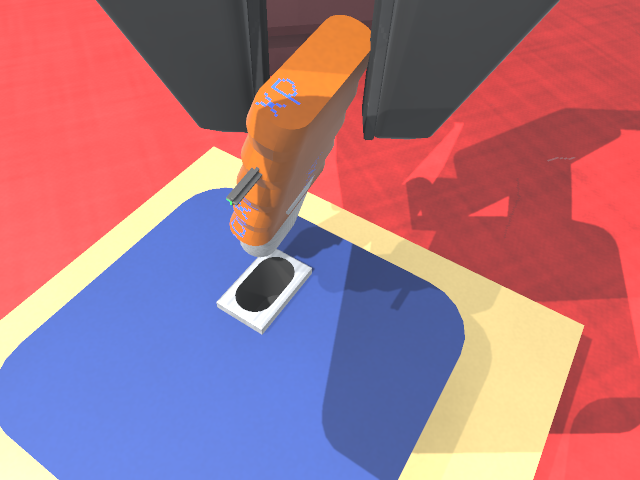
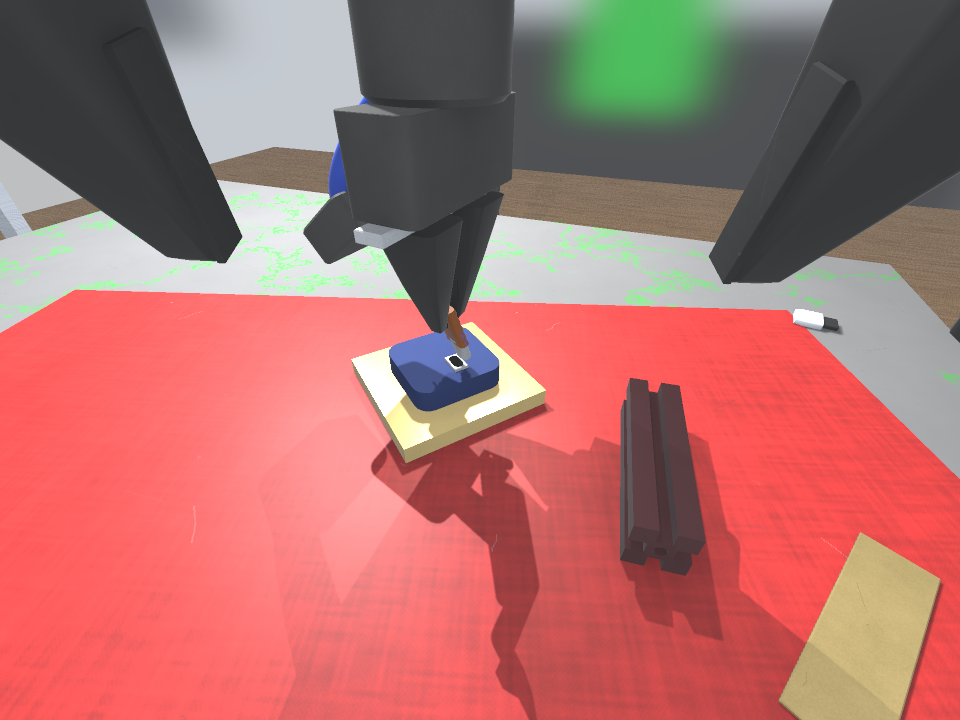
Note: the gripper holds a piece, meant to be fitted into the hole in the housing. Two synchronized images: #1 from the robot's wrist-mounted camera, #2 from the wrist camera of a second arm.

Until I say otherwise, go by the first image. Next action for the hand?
Swing the piece's back end 10° left and 15° farther from the camera, pivoting on its bottom. Roll it 4° clockwise, as seen from its back end. Shift the piece 1.1 mm left and 6.4 mm closer to the camera. Then guide it straight in.

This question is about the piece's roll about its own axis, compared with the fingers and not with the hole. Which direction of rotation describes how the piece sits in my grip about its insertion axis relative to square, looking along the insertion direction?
Clockwise

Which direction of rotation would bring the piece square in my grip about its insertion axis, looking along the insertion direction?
Counterclockwise
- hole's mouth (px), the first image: (265, 283)
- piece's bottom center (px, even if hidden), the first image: (267, 229)
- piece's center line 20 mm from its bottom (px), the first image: (287, 167)
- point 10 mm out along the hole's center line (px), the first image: (262, 249)
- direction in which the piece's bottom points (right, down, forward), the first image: [-0.23, 0.43, 0.87]
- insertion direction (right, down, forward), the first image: [-0.04, 0.64, 0.77]
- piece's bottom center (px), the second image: (464, 355)
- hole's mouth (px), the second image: (456, 361)
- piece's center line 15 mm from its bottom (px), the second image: (456, 337)
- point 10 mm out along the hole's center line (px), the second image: (455, 349)
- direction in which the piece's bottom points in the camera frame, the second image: [0.29, 0.72, 0.64]
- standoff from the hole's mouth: 7.5 mm
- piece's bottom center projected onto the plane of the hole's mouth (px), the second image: (464, 364)
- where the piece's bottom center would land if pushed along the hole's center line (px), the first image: (269, 254)

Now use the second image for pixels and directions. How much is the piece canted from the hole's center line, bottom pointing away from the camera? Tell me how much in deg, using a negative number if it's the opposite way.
3
